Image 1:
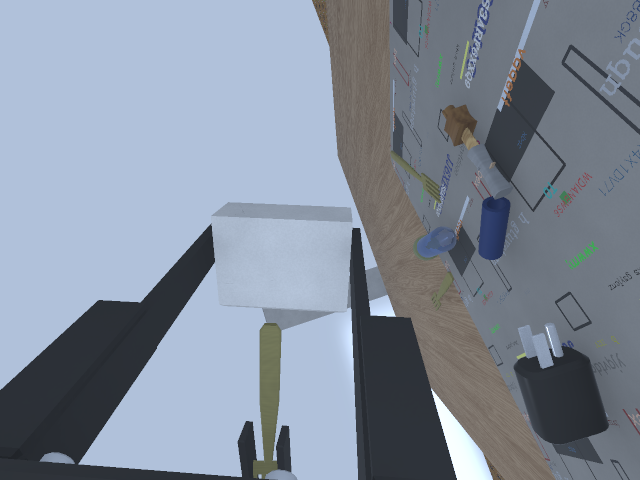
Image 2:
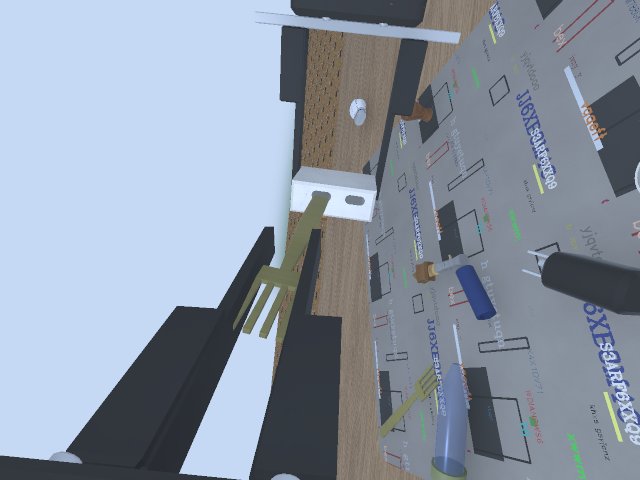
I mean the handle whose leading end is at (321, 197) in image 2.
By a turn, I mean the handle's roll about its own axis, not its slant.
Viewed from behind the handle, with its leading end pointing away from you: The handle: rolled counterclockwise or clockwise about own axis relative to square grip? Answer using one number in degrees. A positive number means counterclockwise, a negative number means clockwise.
-10
